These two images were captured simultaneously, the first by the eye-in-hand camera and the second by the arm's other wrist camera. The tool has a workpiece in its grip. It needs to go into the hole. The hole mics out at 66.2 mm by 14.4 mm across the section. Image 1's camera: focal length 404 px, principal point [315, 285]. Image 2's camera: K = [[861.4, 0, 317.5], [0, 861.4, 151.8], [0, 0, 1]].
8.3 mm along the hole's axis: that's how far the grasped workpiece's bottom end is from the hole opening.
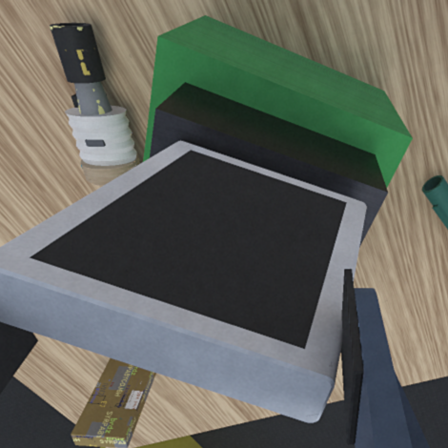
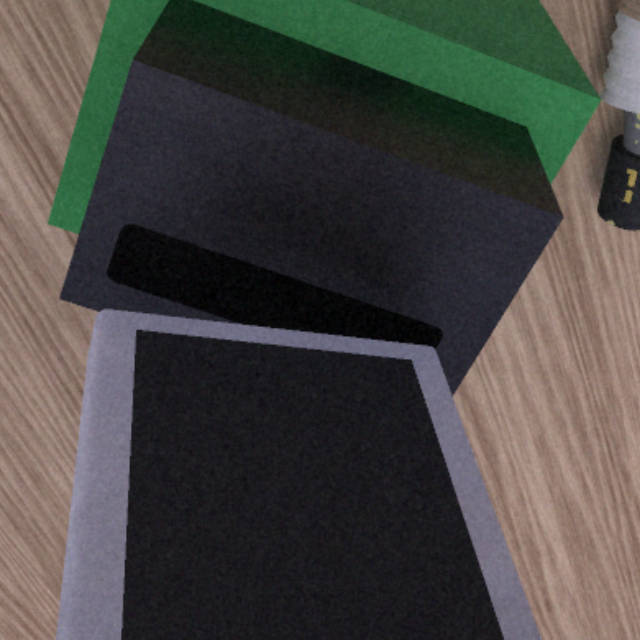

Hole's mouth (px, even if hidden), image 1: [268, 193]
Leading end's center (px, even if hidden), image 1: [268, 190]
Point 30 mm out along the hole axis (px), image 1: [260, 237]
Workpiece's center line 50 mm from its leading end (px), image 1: [211, 267]
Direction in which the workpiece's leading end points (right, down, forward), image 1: [0.17, -0.56, 0.81]
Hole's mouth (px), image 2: [276, 304]
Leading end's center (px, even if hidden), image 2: [267, 353]
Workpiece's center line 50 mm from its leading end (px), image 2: [302, 606]
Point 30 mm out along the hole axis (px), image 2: [262, 417]
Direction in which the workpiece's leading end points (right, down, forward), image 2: [-0.15, -0.51, 0.85]
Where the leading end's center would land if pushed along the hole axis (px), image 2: [271, 325]
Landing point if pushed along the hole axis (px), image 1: [270, 179]

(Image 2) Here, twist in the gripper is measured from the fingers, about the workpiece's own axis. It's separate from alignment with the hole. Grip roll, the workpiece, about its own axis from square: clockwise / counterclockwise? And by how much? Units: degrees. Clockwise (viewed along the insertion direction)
Clockwise, 16 deg

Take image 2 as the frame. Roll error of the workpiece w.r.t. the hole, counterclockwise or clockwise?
Counterclockwise

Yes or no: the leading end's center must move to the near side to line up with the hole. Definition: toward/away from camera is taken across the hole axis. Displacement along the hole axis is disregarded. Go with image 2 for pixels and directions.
Yes

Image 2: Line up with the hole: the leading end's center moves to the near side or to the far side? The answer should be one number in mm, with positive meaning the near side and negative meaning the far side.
5.3

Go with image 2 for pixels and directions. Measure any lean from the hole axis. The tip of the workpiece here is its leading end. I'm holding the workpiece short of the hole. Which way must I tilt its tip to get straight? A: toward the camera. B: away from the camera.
B

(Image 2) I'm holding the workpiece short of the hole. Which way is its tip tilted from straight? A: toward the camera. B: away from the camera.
A

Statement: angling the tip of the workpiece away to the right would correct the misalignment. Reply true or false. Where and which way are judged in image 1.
false

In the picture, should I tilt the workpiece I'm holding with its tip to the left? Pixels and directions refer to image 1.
Yes
